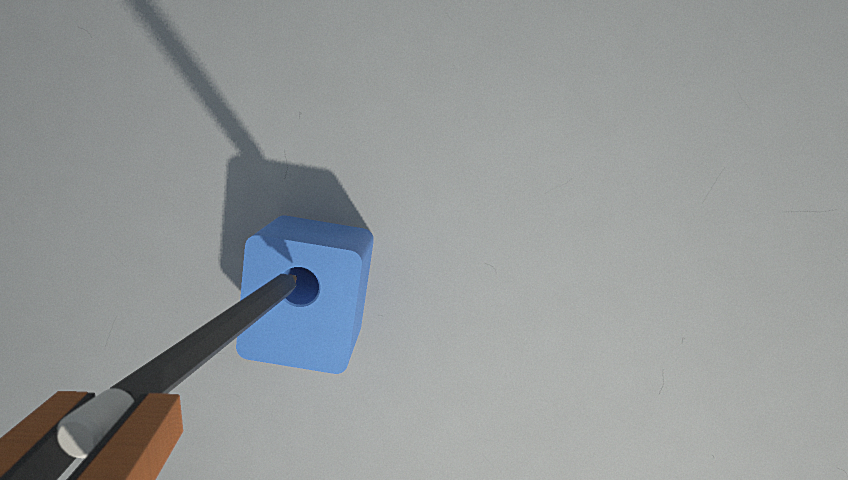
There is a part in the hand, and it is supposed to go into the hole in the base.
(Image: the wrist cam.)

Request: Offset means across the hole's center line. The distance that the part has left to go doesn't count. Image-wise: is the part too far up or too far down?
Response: Too far up

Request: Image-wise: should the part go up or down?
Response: Down

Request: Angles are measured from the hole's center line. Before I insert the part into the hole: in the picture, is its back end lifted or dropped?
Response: Lifted

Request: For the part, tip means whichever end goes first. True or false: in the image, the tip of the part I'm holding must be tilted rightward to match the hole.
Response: False

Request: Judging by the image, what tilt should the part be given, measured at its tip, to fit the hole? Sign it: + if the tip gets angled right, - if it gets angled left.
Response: -3.0°

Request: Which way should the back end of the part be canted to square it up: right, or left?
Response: It should be canted right.
